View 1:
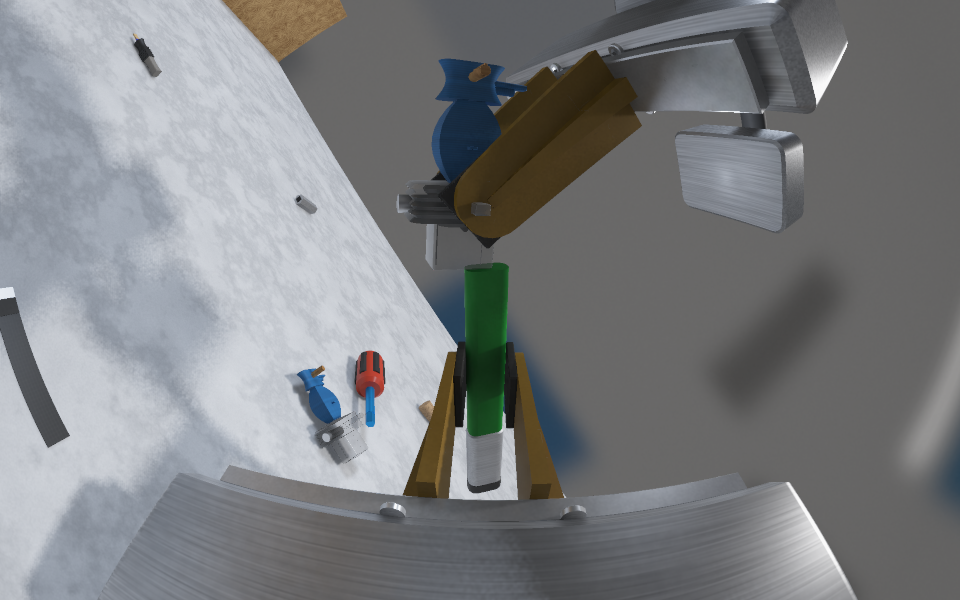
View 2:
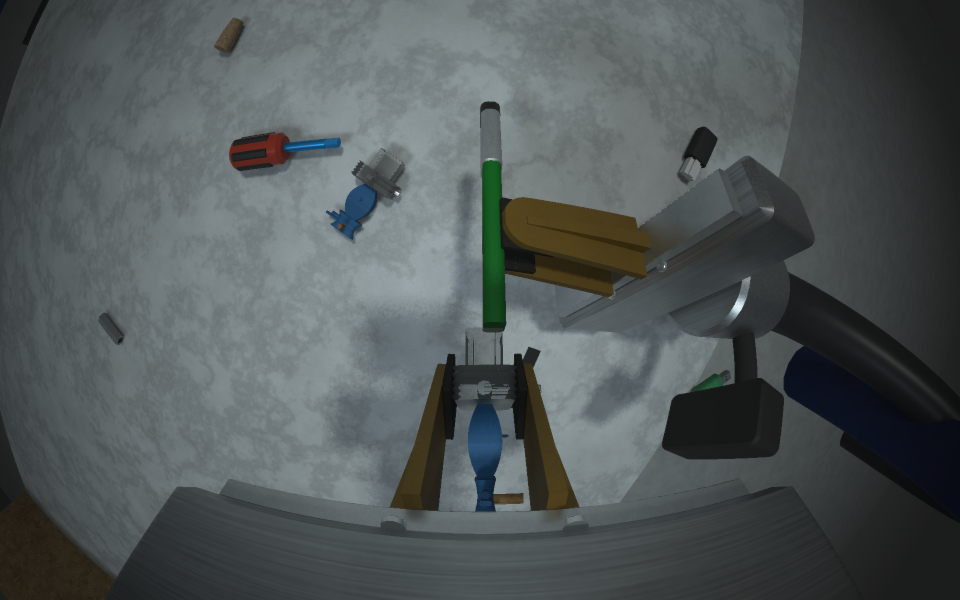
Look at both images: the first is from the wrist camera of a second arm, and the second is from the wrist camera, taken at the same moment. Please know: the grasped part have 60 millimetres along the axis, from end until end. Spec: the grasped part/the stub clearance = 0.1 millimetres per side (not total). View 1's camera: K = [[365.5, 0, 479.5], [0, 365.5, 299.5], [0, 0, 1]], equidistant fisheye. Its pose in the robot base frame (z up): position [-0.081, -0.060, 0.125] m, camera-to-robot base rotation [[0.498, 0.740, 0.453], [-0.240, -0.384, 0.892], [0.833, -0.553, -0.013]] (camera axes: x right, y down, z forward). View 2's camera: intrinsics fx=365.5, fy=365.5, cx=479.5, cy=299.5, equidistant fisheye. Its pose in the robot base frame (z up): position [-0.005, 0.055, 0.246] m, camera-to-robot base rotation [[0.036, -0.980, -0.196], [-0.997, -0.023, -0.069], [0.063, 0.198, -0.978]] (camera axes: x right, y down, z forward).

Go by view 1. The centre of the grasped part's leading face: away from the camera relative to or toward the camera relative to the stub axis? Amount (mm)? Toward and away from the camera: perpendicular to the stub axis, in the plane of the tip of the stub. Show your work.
View 1: leading end at (458, 263), stub at (486, 267)
View 2: leading end at (484, 335), stub at (494, 327)
Let g be the gap along the axis, d the offset away from view 1's camera, and s the offset to the right in view 1
s ≈ -8.6 mm
In view 1 it looks 0.9 mm out along the axis: 0.95 g + 0.31 d + 0.01 s = 0.9
In view 2 it looks -3.5 mm across the axis (right is positive): -0.94 d + 0.33 s = -3.5
Solving: g = 0.8 mm, d = 0.7 mm
=> away, 0.7 mm
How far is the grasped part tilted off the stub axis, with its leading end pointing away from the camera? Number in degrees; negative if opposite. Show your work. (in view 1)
If it were straight, the grasped part would be seen about 72° from end-on
It's seen about 73° from end-on
Its rear end leans 73 - 72 = 1° away from the camera, so its leading end points toward the camera
=> -1
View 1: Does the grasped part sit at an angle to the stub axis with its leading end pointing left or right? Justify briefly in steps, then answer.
Leading end at (458, 263)
50 mm back along its center line: (469, 96)
If it were straight, that would be at (456, 95)
The difference has a component of 13.1 px right
At about 3.59 px/mm, that's 13.1 / 3.59 = 3.6 mm
Its rear end leans asin(3.6 / 50) = 4° that way, so its leading end points left
=> left
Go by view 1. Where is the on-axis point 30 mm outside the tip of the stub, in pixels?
(487, 166)
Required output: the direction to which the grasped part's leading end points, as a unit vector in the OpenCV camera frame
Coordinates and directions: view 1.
[-0.08, 0.92, 0.38]
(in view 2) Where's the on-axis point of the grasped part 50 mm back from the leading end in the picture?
(485, 482)
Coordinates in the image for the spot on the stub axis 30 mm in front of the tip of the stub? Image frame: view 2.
(495, 419)
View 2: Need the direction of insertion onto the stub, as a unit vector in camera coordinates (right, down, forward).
[0.00, -0.94, 0.34]
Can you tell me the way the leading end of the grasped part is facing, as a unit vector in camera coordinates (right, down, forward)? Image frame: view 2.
[-0.01, -0.91, 0.41]
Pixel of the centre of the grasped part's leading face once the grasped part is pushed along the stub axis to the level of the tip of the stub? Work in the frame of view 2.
(484, 333)
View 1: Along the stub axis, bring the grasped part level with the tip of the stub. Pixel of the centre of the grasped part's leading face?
(458, 266)
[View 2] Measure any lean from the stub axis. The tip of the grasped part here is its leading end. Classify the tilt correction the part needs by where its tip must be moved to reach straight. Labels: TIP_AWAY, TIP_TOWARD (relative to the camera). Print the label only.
TIP_TOWARD
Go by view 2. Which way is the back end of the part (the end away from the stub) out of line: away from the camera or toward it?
Toward it
